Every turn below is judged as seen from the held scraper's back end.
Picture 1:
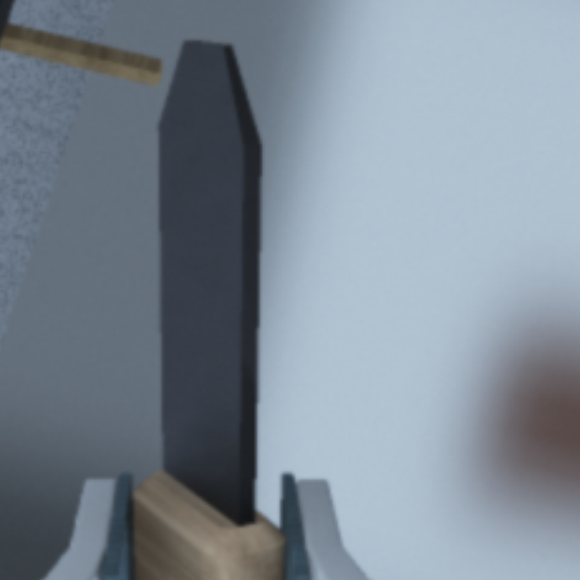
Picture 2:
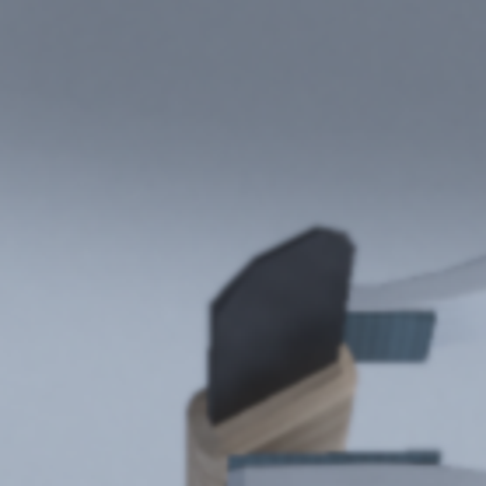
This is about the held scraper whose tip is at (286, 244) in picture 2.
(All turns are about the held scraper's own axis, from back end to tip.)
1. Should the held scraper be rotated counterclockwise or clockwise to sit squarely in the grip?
counterclockwise
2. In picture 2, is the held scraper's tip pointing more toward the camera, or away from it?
toward
